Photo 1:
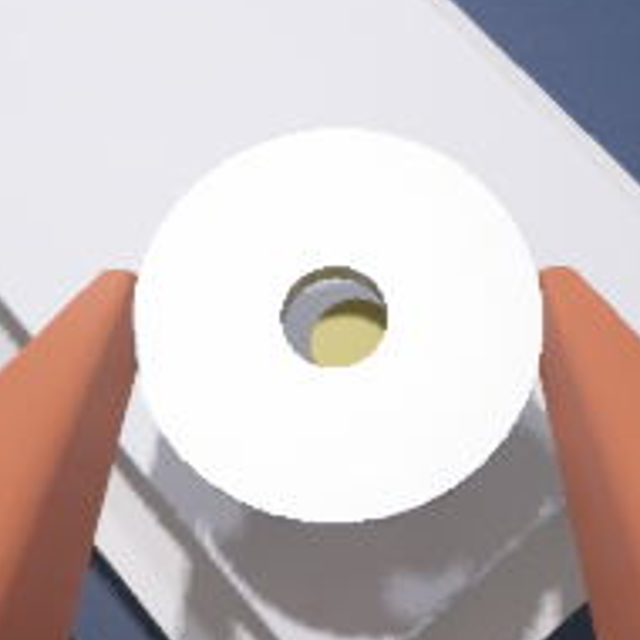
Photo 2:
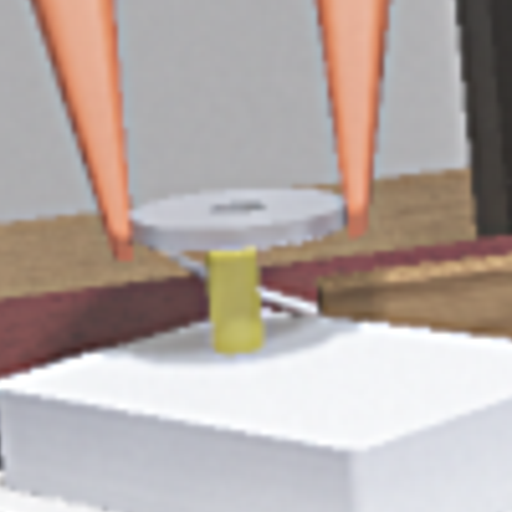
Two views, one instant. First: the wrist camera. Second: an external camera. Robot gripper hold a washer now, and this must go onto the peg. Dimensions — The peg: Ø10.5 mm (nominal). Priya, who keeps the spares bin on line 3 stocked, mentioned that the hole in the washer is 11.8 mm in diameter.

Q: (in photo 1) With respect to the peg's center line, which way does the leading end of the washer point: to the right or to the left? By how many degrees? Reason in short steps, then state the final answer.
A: Leading end at (336, 328)
10 mm back along its center line: (331, 301)
If it were straight, that would be at (334, 301)
The difference has a component of 3.0 px to the left
At about 9.61 px/mm, that's 3.0 / 9.61 = 0.3 mm
Its top leans asin(0.3 / 10) = 2° that way, so its leading end points to the right
Answer: 2 degrees right

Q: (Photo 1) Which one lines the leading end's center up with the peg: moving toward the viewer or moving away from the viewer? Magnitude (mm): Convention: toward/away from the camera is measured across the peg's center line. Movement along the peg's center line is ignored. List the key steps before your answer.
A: Photo 1: leading end at (336, 328), peg at (356, 342)
Photo 2: leading end at (239, 229), peg at (230, 253)
Let g be the gap along the axis, d the offset away from photo 1's camera, and s the offset to the right in photo 1
s ≈ -2.2 mm
In photo 1 it looks 1.5 mm out along the axis: 0.27 g + 0.96 d + 0.03 s = 1.5
In photo 2 it looks 4.5 mm out along the axis: 0.98 g - 0.18 d - 0.01 s = 4.5
Solving: g = 4.6 mm, d = 0.3 mm
Answer: 0.3 mm toward

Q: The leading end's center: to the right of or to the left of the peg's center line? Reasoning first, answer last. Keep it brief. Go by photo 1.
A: Leading end at (336, 328), peg at (356, 342)
Gap along the axis ≈ 4.7 mm
Pushed straight on, it lands at (337, 340)
Its miss has a component of 19.6 px to the left
Scale that way ≈ 8.76 px/mm
Offset = 19.6 / 8.76 = 2.2 mm
Answer: left
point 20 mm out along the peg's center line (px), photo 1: (355, 287)
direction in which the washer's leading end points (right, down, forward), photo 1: [0.10, 0.30, 0.95]
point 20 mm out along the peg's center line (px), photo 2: (220, 157)
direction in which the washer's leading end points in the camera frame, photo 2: [0.06, 0.99, 0.09]
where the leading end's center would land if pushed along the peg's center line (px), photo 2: (241, 252)

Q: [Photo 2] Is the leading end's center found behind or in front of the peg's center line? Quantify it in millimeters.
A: 0.2 mm in front
